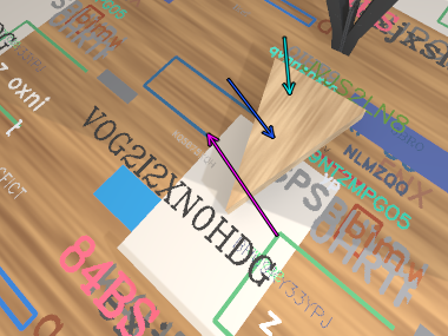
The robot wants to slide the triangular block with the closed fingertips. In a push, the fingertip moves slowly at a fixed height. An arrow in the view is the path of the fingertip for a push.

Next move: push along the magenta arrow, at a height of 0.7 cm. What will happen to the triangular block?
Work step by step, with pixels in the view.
The push goes from (276, 235) to (208, 134).
In the view, it goes mostly up.
The center of mass is at (290, 125).
The push's line passes left of the center of mass.
Pushing up, left of the center of mass, turns it clockwise.
Answer: It slides, and turns clockwise by about 45° (seen from above).
